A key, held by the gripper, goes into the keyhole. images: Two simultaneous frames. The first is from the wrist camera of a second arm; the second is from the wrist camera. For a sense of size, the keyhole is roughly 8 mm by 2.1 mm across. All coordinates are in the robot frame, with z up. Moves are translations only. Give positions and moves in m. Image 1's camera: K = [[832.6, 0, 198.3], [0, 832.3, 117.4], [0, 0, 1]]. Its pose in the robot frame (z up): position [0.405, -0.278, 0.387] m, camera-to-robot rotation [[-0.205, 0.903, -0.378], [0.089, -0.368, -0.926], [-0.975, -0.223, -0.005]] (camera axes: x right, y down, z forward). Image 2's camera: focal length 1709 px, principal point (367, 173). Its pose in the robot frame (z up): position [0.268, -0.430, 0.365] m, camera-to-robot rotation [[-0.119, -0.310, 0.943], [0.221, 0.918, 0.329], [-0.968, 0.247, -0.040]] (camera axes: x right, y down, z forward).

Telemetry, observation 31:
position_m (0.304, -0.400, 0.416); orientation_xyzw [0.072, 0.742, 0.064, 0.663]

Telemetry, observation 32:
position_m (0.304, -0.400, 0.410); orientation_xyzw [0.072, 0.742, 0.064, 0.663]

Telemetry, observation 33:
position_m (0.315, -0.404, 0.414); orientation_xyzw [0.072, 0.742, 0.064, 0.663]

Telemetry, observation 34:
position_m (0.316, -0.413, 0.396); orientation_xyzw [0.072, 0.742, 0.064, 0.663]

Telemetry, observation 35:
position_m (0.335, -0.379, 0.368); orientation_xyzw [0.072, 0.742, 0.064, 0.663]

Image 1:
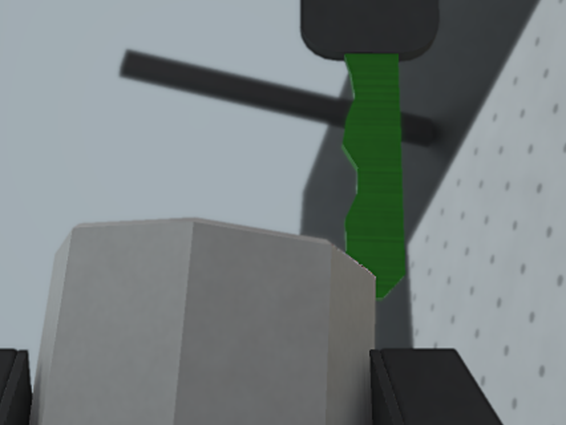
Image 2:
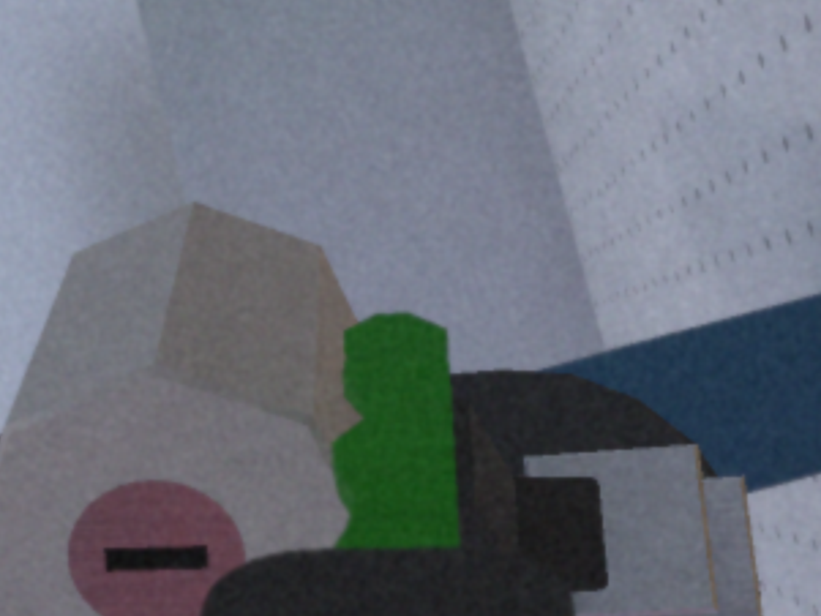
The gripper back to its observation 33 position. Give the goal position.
(0.315, -0.404, 0.414)

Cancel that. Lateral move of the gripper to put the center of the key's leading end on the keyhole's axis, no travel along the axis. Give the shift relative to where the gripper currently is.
(0.002, 0.016, 0.022)
